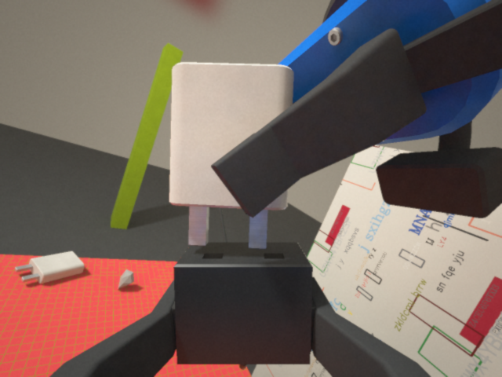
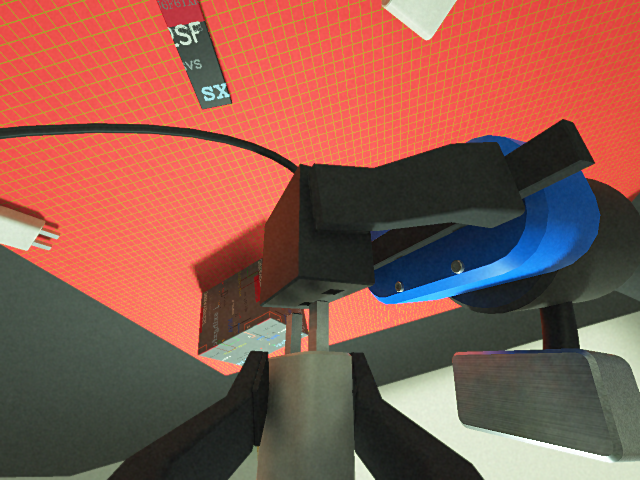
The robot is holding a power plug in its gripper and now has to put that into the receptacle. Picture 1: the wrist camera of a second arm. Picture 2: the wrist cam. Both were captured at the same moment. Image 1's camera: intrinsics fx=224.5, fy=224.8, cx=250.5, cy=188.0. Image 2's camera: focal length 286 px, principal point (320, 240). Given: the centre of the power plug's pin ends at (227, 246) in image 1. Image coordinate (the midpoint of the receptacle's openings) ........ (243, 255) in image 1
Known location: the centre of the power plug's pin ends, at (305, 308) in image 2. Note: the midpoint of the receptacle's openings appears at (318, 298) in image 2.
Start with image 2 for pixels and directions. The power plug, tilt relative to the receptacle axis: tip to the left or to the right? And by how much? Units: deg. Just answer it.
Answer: right, 2°
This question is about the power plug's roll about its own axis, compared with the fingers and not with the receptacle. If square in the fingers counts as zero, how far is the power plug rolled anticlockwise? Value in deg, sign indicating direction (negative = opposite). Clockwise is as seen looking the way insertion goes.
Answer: -24
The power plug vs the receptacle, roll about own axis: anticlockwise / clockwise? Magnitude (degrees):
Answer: clockwise, 2°
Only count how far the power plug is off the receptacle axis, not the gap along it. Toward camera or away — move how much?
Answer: 4.6 mm toward the camera.
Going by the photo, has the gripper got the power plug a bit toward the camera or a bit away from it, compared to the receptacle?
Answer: A bit away from the camera, 4.6 mm.
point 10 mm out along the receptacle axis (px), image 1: (243, 228)
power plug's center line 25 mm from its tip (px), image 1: (230, 179)
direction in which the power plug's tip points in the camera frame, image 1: [-0.04, 1.00, 0.05]
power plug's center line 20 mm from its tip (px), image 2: (303, 371)
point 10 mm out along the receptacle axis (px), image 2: (319, 329)
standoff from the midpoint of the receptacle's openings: 2.6 mm
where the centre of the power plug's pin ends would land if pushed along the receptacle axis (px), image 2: (305, 301)
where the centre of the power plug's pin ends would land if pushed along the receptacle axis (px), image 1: (227, 253)
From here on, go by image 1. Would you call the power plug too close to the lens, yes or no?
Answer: No
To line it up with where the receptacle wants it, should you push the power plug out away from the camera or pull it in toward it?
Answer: Pull in
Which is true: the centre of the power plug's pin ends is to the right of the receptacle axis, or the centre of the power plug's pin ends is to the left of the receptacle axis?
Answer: left
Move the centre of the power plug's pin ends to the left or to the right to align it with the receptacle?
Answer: right
